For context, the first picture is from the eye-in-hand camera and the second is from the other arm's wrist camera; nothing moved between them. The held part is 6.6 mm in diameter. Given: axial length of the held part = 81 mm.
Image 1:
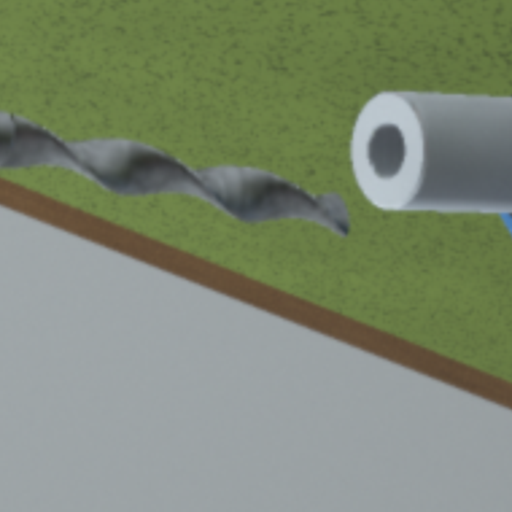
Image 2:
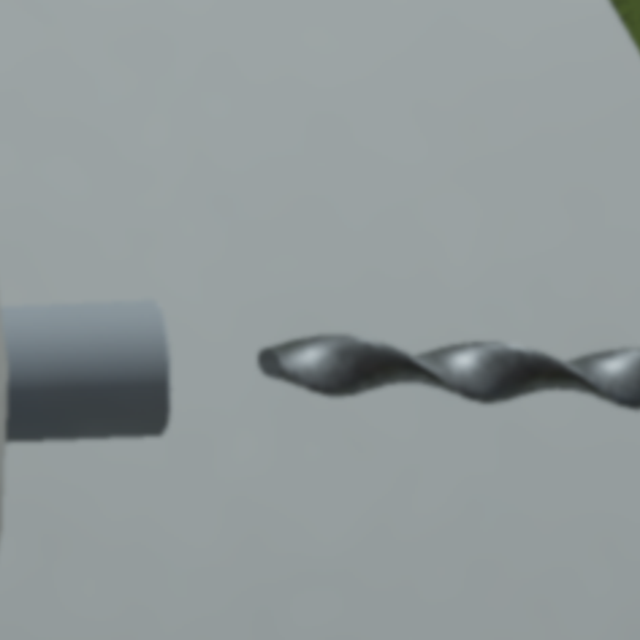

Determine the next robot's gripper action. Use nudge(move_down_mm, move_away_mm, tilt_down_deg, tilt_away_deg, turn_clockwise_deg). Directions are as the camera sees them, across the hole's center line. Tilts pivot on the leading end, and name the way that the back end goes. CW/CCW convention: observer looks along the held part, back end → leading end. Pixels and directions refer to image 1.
nudge(-8.3, 4.3, 9, 1, 0)
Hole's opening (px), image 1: (386, 149)
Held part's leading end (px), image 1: (339, 214)
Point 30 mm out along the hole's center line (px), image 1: (172, 140)
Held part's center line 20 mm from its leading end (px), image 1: (195, 183)
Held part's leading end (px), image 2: (268, 363)
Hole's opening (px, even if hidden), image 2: (159, 367)
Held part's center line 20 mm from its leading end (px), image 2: (454, 371)
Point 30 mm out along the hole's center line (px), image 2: (435, 356)
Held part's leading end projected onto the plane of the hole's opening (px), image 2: (174, 367)
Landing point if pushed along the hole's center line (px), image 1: (407, 216)
